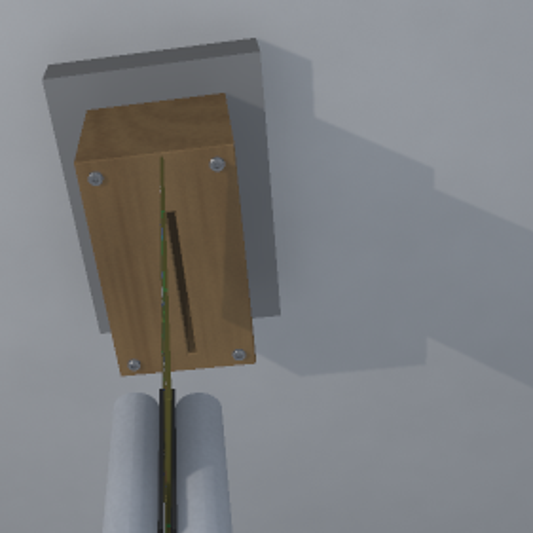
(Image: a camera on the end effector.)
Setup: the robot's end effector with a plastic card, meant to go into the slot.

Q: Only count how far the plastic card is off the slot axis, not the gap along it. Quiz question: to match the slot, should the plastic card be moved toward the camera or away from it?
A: Away from it
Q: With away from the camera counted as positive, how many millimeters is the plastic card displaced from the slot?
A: -26.0 mm
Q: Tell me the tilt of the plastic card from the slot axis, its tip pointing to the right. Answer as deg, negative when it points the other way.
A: -1
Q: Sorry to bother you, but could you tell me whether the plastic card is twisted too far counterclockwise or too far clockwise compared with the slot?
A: Clockwise
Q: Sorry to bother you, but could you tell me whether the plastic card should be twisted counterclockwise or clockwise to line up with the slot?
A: Counterclockwise
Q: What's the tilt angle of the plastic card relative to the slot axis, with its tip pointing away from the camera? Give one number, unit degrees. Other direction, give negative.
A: 0
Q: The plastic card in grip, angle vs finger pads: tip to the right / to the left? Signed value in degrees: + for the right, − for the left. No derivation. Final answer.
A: -1
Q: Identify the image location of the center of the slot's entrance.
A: (182, 287)
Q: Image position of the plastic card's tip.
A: (162, 241)
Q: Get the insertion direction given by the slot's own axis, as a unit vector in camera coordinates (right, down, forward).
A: [0.01, -0.47, 0.88]
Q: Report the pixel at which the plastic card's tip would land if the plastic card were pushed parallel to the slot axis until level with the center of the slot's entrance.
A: (162, 217)
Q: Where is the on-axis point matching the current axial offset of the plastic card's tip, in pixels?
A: (183, 313)
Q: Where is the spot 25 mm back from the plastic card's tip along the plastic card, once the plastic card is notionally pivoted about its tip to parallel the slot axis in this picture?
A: (161, 296)
